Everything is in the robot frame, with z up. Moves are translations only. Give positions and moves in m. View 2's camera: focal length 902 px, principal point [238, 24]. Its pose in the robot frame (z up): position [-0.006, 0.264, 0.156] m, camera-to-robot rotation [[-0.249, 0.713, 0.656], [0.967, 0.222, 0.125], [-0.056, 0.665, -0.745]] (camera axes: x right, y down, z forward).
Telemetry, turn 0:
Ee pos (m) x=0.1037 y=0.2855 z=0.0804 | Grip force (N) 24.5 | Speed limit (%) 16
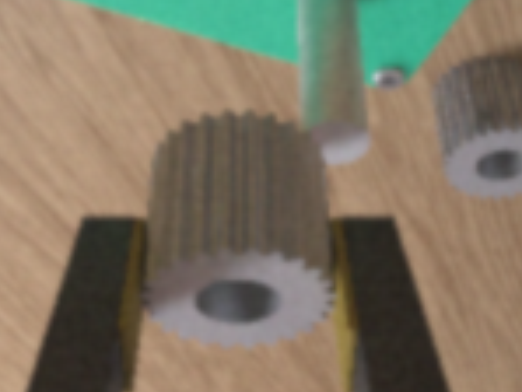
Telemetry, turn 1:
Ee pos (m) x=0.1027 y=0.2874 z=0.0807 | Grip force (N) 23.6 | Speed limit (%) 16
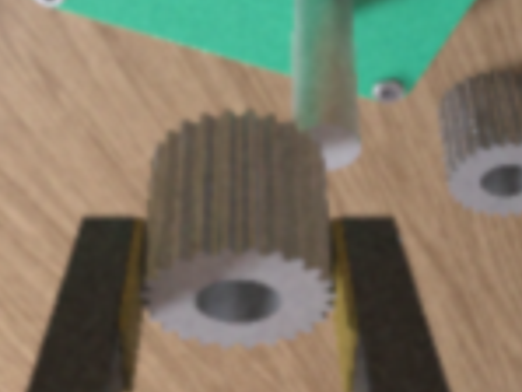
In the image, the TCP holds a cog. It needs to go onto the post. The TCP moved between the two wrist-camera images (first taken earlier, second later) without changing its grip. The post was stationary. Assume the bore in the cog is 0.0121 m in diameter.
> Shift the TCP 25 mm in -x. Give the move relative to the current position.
x=-0.0250 y=0.0000 z=0.0000

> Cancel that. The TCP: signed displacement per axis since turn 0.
x=-0.0010 y=0.0019 z=0.0003
